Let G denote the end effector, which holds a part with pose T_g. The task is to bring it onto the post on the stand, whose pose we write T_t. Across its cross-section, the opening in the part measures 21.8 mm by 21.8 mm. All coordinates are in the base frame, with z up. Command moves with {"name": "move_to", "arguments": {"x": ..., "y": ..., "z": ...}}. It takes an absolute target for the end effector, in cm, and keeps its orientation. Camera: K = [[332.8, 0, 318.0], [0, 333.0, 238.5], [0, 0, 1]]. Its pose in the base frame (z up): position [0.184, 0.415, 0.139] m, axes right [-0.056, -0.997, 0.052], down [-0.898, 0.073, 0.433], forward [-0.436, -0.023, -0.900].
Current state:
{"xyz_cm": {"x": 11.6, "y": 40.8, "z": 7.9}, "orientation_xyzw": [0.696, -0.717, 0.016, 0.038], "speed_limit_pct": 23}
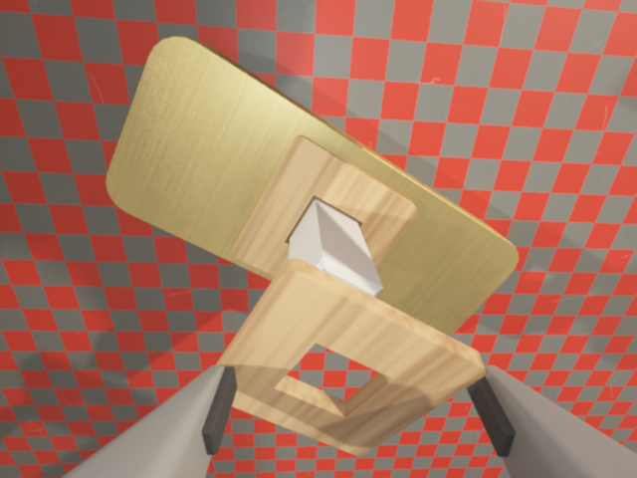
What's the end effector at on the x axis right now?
11.6
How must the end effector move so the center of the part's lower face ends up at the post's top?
{"name": "move_to", "arguments": {"x": 13.2, "y": 40.6, "z": 7.3}}
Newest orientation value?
[0.696, -0.717, 0.016, 0.038]
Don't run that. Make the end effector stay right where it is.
{"name": "move_to", "arguments": {"x": 11.6, "y": 40.8, "z": 7.9}}
